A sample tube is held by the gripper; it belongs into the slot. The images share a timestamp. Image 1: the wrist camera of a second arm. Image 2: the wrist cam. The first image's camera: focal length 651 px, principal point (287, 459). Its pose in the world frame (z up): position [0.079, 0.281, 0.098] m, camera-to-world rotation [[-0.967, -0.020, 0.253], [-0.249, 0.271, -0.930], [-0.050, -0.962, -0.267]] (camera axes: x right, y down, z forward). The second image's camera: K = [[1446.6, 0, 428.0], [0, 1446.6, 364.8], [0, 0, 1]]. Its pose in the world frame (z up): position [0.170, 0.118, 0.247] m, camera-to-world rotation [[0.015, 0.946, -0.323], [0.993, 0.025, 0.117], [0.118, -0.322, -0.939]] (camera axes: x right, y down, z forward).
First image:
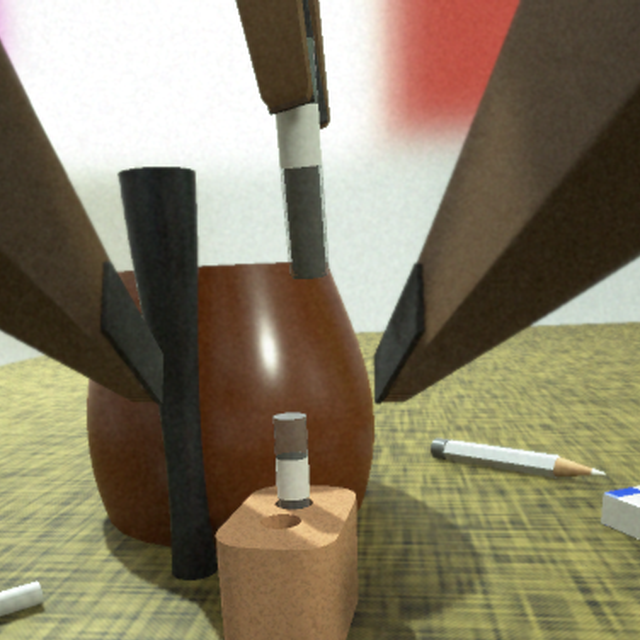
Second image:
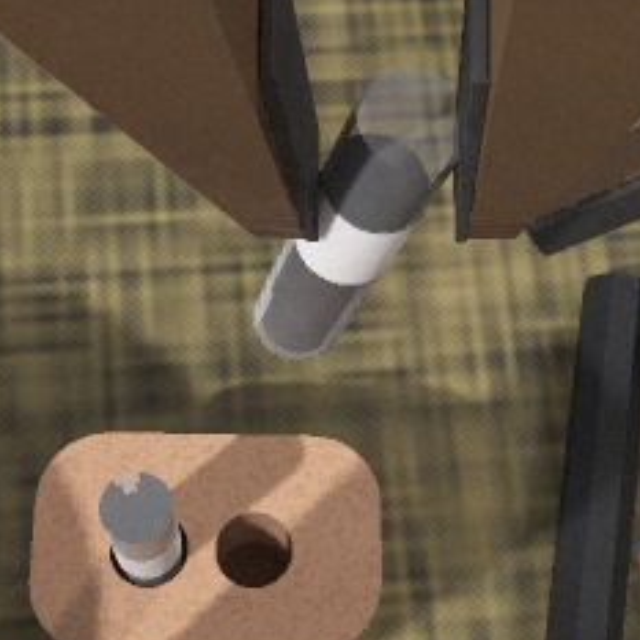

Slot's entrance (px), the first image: (280, 521)
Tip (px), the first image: (309, 276)
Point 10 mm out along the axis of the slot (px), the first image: (278, 487)
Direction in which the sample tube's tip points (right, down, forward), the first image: [0.10, 0.90, 0.42]
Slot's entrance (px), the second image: (254, 549)
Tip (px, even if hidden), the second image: (294, 322)
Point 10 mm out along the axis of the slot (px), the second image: (254, 535)
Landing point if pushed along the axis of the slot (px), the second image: (281, 472)
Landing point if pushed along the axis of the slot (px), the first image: (319, 528)
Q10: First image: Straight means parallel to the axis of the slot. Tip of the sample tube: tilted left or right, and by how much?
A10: Right by 3°
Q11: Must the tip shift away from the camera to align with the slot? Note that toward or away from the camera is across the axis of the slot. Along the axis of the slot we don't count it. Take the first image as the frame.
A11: Yes
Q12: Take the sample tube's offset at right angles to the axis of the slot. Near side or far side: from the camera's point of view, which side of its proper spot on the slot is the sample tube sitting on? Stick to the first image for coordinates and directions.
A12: Near side
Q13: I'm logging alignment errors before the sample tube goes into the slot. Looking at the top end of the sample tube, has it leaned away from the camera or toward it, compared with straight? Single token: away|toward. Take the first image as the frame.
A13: toward
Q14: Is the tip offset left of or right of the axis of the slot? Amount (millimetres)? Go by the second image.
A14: Right, 3.6 mm
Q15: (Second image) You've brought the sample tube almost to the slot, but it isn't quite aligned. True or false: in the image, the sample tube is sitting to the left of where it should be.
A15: False
